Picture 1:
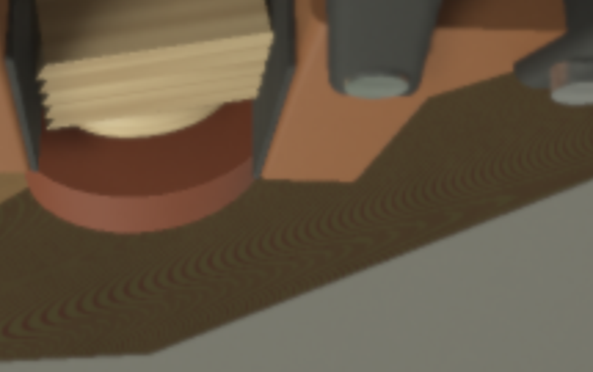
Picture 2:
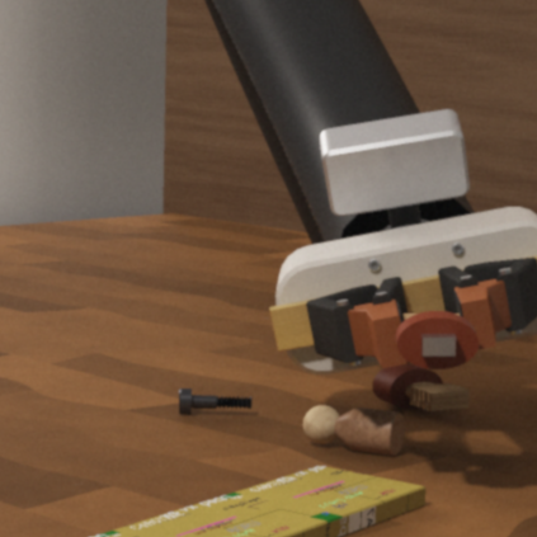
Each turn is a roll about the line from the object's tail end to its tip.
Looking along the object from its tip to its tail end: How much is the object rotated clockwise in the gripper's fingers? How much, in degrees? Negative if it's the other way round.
10.8
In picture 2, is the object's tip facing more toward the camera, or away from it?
toward
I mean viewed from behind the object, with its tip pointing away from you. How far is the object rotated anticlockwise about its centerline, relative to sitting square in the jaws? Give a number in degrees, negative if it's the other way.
10.8
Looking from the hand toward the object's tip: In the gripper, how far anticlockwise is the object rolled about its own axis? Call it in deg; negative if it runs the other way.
10.8
